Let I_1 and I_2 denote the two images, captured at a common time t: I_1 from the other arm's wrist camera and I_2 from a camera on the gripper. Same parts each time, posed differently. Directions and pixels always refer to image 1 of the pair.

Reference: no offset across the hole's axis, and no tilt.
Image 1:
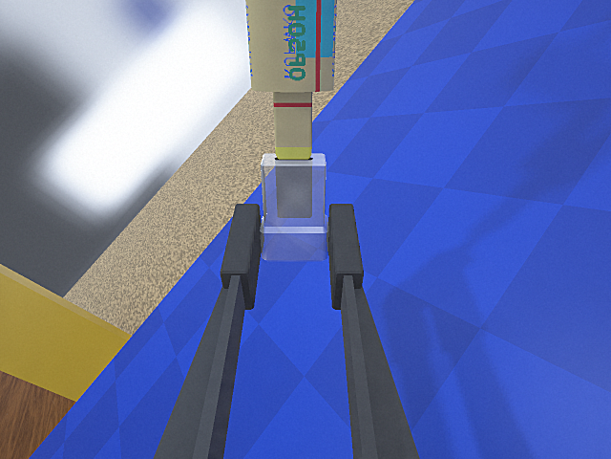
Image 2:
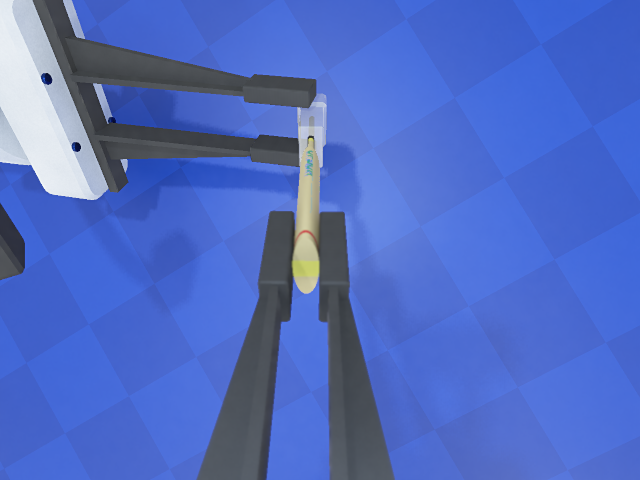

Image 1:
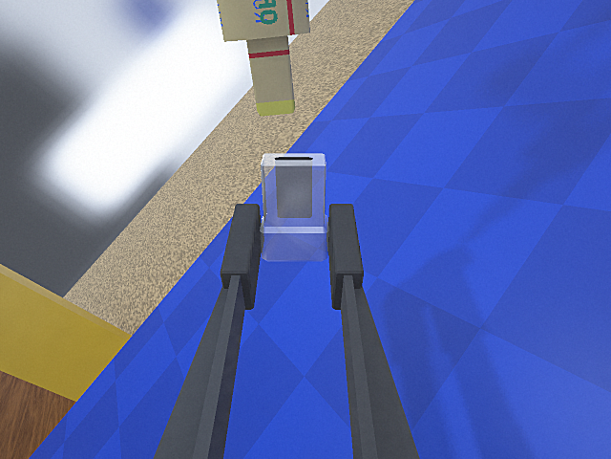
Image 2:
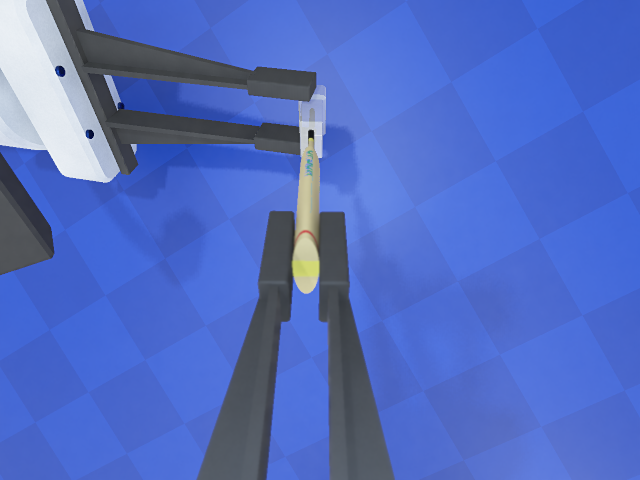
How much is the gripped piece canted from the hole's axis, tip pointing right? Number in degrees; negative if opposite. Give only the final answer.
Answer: 5
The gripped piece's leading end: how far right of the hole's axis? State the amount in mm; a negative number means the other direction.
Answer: -4.6
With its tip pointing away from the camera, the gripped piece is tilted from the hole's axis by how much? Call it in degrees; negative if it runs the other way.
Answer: -1
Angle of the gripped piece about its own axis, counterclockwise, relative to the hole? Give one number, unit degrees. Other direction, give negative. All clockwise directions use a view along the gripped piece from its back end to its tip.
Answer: 0
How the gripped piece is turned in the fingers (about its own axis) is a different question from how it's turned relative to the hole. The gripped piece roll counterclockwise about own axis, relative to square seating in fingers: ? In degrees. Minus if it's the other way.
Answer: 0
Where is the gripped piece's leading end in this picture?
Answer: (276, 114)
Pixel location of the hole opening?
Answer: (293, 158)
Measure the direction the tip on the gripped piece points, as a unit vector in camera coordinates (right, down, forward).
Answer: [0.09, 0.87, 0.49]

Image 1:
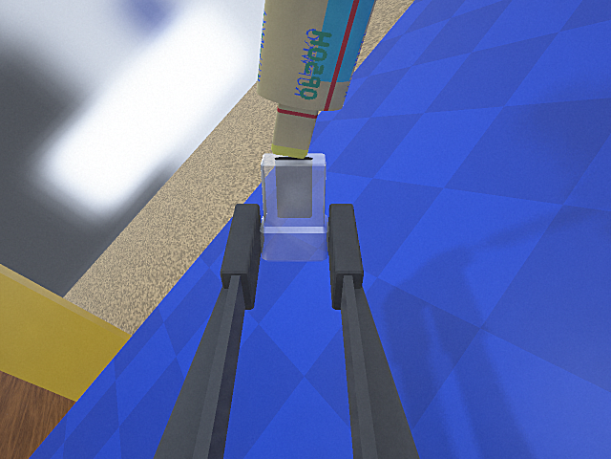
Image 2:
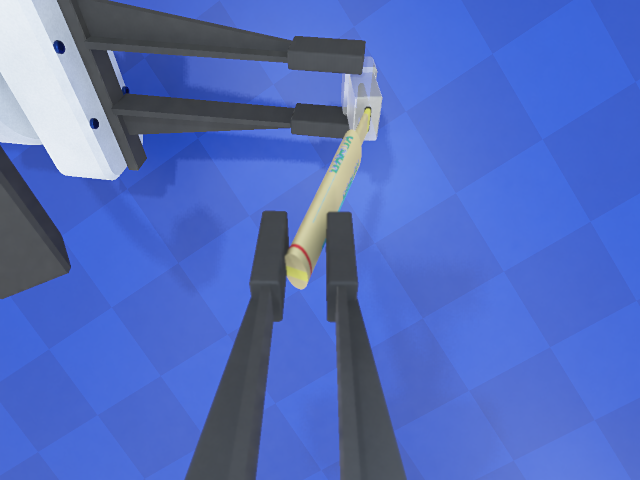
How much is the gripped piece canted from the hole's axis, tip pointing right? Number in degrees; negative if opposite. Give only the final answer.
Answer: -10
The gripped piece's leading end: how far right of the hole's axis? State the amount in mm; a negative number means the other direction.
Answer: -1.5
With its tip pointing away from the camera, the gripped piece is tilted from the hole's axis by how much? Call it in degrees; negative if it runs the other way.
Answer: 25
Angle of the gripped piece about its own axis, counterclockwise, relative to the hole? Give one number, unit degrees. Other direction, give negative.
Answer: 1
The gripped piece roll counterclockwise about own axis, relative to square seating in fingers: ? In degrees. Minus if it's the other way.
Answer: 2
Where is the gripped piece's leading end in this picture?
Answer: (288, 154)
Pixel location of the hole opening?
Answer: (293, 158)
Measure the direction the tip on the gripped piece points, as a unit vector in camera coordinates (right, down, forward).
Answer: [-0.19, 0.57, 0.80]

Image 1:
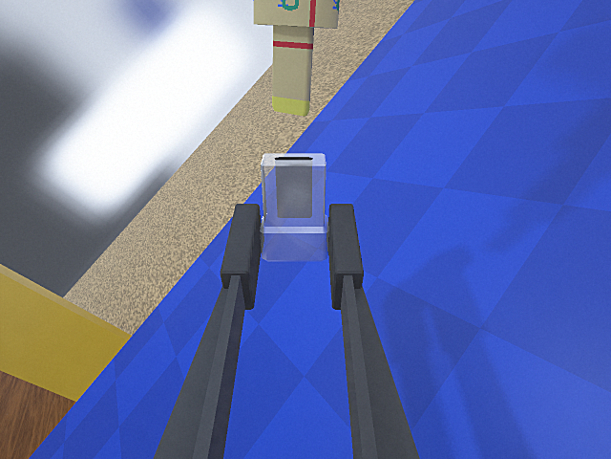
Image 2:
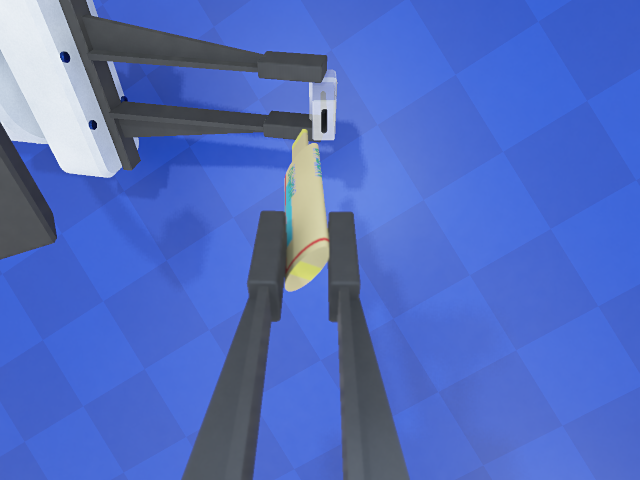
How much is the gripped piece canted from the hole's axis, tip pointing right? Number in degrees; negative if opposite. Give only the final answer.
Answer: -3
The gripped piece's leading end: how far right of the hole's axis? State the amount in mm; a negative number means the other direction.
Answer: -0.7
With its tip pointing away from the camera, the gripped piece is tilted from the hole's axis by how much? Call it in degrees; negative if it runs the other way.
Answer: -2
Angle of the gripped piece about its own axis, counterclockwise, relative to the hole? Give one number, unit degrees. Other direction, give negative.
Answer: -31
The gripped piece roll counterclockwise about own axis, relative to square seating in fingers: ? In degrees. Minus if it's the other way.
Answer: -31
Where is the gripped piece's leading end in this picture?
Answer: (290, 113)
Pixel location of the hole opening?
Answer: (293, 158)
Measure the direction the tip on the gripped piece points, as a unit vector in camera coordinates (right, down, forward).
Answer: [-0.05, 0.89, 0.45]

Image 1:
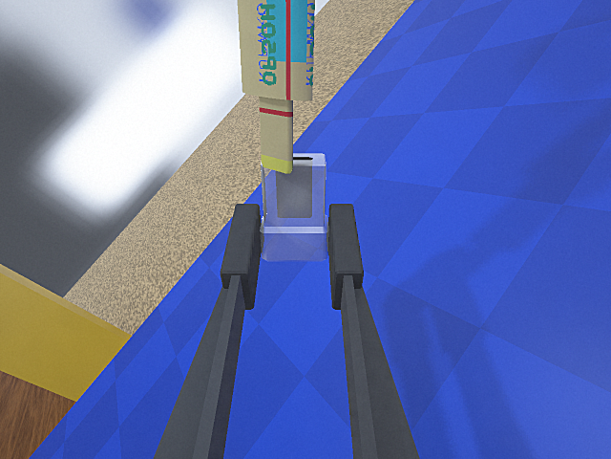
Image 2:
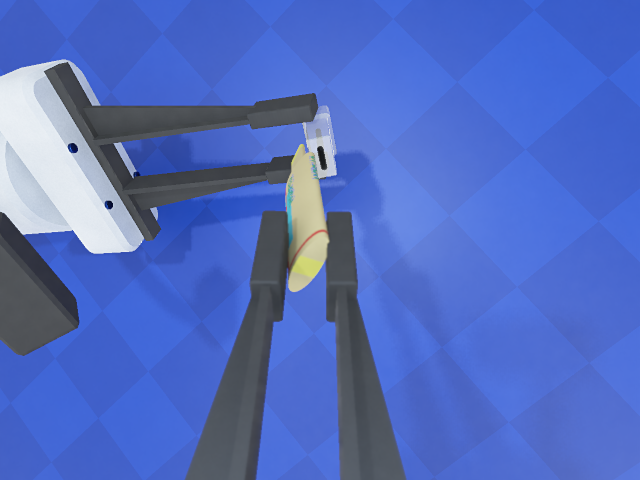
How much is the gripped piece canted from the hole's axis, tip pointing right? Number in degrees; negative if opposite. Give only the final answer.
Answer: -1
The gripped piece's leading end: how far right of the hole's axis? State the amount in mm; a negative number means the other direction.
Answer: -4.9
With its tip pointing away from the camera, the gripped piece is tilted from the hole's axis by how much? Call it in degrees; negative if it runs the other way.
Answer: -2
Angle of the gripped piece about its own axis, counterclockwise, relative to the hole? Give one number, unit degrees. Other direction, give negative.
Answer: -37
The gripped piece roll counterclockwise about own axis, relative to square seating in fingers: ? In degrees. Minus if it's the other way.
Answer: -26
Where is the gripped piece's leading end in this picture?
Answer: (276, 169)
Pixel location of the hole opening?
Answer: (293, 158)
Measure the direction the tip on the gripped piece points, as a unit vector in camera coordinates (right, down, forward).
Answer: [-0.02, 0.89, 0.46]

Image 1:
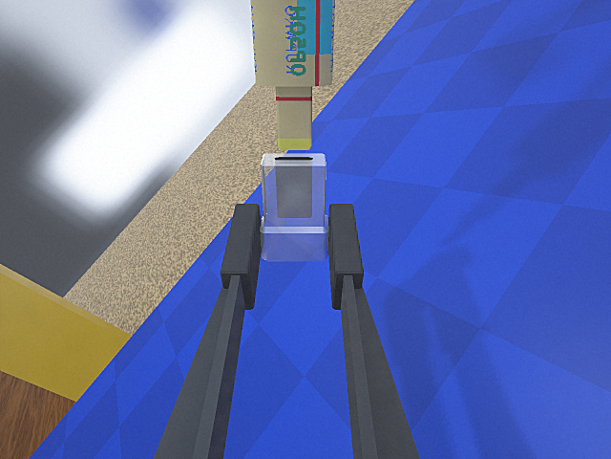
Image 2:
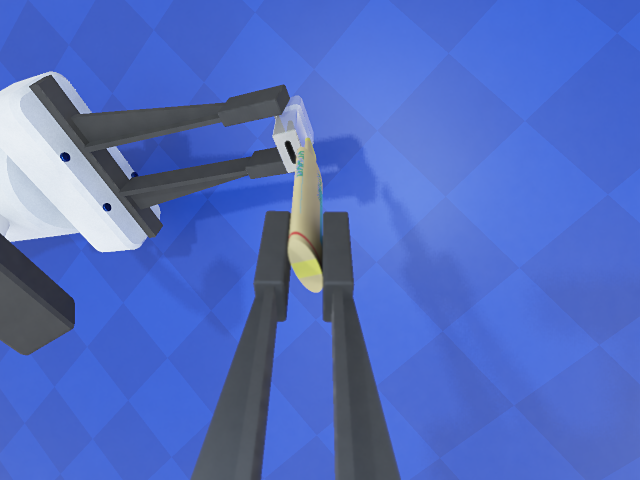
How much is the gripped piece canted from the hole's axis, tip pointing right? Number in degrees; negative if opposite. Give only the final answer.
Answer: 0
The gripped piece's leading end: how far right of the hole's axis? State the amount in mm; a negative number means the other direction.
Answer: 0.4
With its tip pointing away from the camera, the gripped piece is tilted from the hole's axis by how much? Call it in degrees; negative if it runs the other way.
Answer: 0
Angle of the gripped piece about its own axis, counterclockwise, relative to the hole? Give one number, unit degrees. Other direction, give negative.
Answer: -1
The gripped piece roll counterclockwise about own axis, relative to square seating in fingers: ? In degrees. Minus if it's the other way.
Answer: 17
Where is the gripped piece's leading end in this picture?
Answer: (294, 149)
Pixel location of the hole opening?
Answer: (293, 158)
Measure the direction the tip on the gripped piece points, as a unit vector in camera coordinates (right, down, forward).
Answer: [0.00, 0.87, 0.49]
